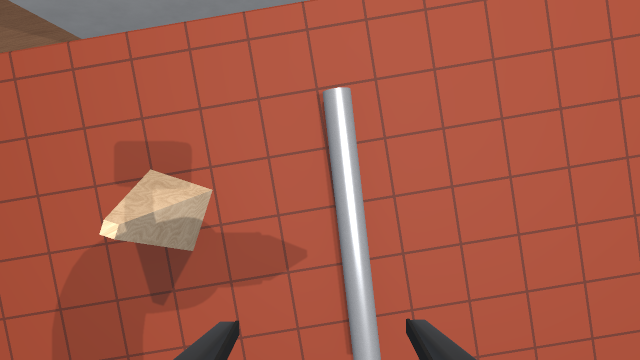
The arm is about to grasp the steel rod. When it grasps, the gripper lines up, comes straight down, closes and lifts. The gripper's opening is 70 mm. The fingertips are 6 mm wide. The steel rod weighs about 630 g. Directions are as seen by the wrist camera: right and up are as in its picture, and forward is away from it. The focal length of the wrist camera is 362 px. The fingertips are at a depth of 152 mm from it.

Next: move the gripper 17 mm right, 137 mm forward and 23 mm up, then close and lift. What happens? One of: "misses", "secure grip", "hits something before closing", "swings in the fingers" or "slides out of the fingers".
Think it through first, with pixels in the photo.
Open fingertips: [299, 228] and [387, 227]
Their height above the table: 9 mm
Way in: clear.
The fingers overlap it by 13 mm from their tips.
Width at the pads: 21 mm
Once gripped, the pads press on it about 5° from head-on.
Weight: about 630 g
Center of mass: [352, 226], 2 mm horizontally from the middle of where it's gripped
The pads can hold that.
Answer: secure grip
